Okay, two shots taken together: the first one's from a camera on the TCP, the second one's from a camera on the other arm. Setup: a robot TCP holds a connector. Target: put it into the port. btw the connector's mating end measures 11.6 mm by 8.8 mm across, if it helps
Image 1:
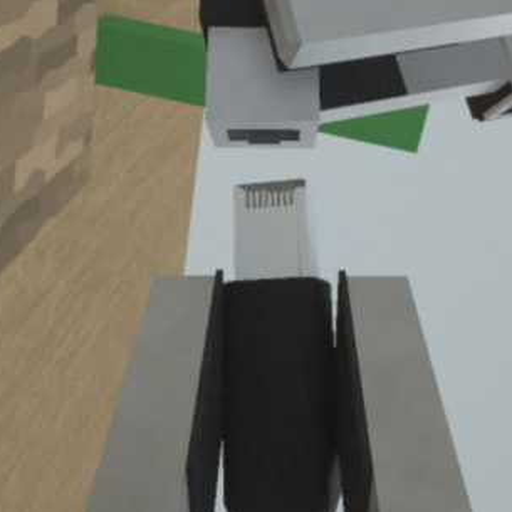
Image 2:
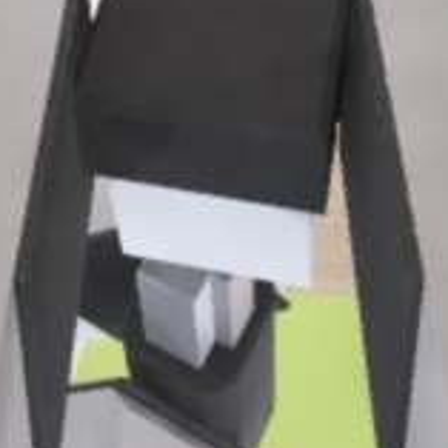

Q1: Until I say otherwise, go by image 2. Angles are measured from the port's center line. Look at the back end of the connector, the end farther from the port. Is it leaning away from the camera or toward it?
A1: Toward it
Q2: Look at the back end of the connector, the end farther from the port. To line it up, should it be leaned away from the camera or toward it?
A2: Away
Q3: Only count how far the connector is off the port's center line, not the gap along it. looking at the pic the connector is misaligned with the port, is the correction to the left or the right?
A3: to the right
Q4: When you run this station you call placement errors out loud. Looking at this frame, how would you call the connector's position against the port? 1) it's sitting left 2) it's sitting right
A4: 1
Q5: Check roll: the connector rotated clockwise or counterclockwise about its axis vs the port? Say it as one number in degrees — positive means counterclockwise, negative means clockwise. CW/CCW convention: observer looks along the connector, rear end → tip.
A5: 15.8
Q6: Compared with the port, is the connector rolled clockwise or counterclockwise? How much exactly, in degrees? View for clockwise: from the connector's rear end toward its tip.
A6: 15.8 deg counterclockwise
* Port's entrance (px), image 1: (263, 135)
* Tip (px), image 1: (274, 185)
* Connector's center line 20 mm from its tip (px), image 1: (278, 315)
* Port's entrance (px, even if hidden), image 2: (234, 178)
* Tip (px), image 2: (192, 236)
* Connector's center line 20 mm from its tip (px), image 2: (200, 327)
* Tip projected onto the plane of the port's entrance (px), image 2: (186, 190)
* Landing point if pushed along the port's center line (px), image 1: (275, 128)
